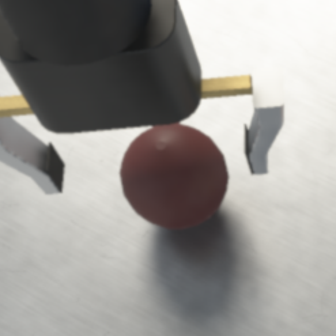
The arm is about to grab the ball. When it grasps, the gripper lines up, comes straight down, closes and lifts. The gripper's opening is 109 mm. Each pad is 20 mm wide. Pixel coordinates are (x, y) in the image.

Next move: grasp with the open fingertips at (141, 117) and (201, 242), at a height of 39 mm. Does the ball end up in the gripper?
Yes.
